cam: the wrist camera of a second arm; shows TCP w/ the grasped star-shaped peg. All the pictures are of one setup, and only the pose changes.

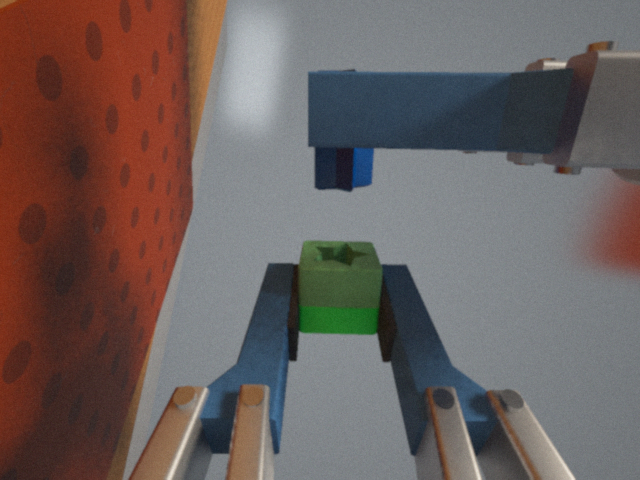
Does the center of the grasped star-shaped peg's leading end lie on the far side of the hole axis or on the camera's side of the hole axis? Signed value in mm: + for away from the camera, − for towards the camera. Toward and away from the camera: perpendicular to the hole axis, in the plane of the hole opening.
-2.2
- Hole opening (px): (339, 253)
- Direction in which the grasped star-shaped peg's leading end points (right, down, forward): [0.00, 0.93, 0.38]

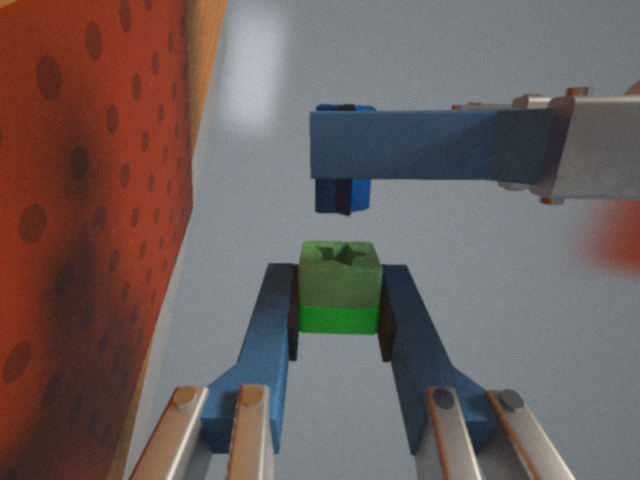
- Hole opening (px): (339, 253)
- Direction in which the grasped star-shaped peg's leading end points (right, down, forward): [-0.02, 0.94, 0.35]

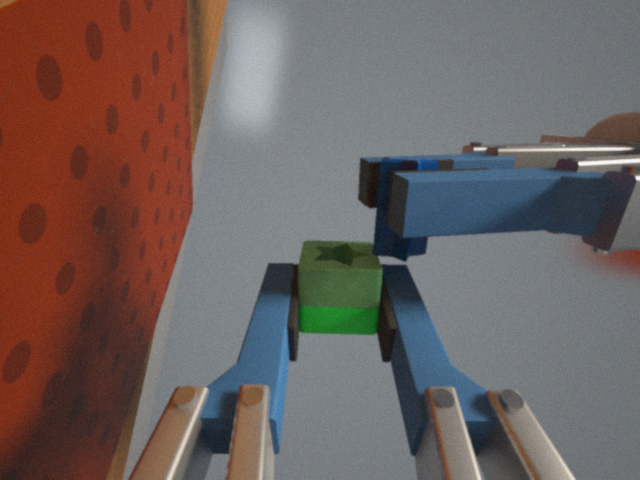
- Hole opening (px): (339, 253)
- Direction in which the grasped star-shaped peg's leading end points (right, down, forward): [-0.03, 0.95, 0.31]

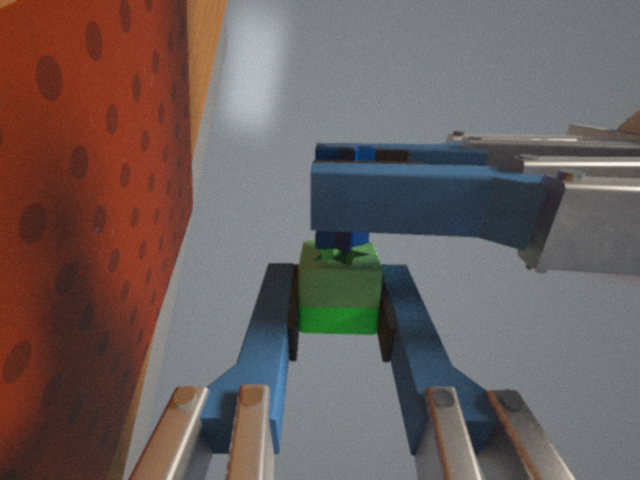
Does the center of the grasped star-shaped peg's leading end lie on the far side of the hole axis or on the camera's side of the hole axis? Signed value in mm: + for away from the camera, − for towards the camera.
-2.5
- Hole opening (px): (339, 253)
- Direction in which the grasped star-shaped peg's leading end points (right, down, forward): [-0.01, 0.94, 0.35]
